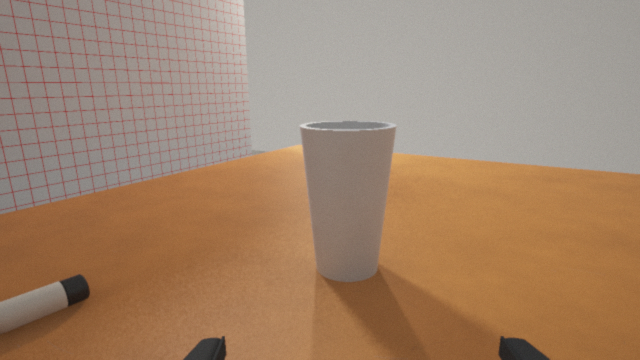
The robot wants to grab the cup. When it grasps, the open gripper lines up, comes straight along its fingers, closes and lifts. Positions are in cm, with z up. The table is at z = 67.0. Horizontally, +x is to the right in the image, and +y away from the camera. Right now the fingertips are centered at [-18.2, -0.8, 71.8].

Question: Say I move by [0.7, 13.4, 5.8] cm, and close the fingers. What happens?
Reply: The fingers miss it, and close on air.

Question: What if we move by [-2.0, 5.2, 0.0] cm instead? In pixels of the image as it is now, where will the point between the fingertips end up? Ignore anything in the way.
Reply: [301, 262]

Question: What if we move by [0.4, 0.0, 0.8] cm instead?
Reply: [376, 321]

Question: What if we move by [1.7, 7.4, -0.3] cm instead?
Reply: [378, 247]

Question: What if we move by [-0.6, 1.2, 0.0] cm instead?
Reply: [338, 320]

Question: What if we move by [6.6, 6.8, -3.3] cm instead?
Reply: [478, 307]
